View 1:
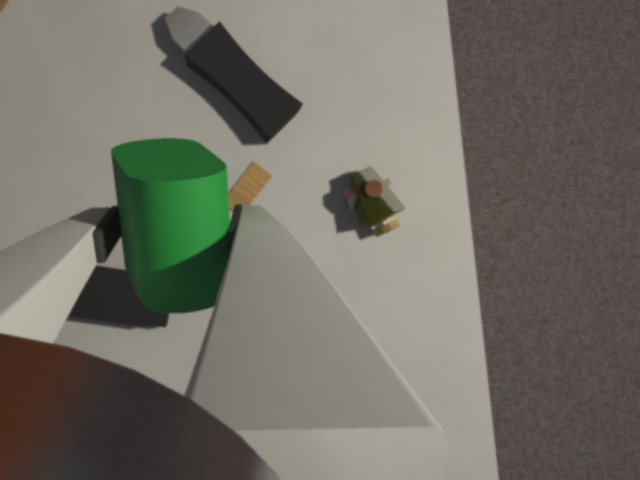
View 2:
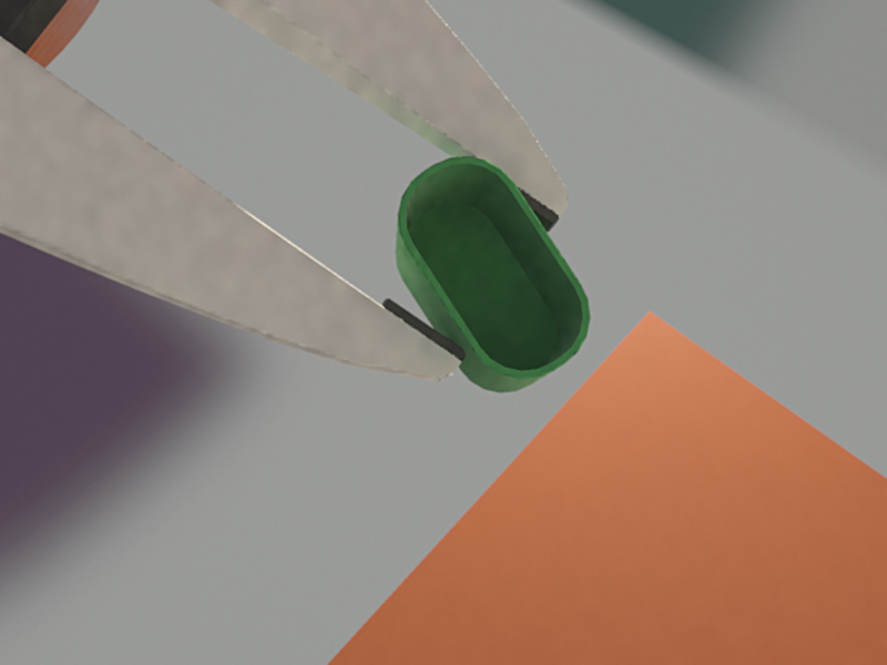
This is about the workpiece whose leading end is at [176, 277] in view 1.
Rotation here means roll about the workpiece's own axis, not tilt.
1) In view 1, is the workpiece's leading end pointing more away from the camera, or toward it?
Away

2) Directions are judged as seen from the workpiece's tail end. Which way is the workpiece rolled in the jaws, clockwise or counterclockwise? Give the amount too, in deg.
23° counterclockwise

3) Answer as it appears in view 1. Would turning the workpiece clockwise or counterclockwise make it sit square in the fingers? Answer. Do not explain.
Clockwise

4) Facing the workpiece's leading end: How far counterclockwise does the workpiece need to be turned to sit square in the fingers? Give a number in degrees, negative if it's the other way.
+23
